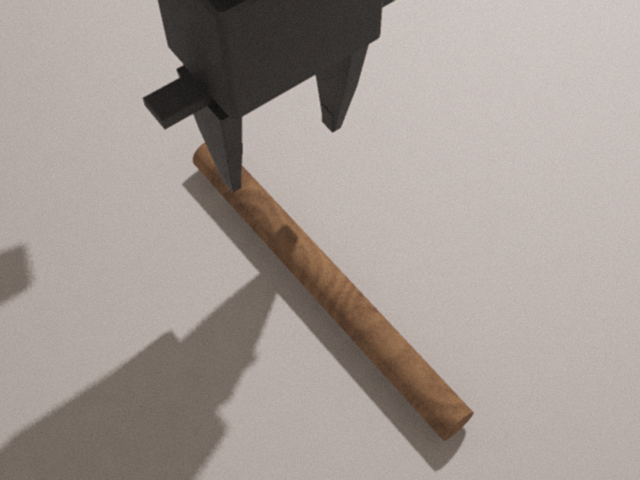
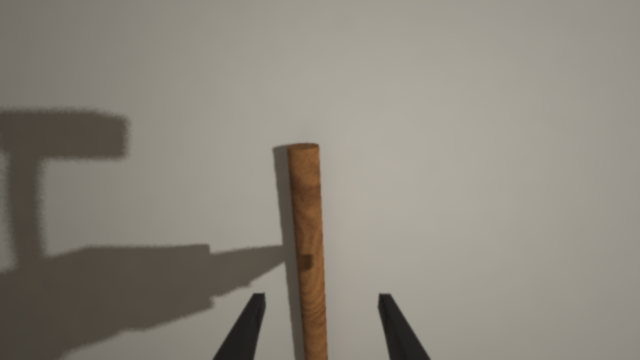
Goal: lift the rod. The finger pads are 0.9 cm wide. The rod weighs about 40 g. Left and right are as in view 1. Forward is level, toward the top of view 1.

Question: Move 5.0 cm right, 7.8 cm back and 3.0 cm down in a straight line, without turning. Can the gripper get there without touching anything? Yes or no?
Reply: Yes
